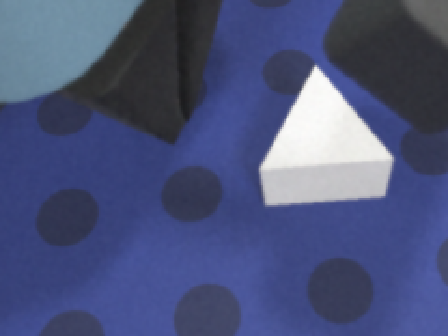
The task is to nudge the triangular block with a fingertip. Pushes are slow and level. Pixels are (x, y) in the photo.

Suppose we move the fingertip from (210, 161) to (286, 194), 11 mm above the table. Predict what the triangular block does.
It slides, and turns counterclockwise by about 45° (seen from above).
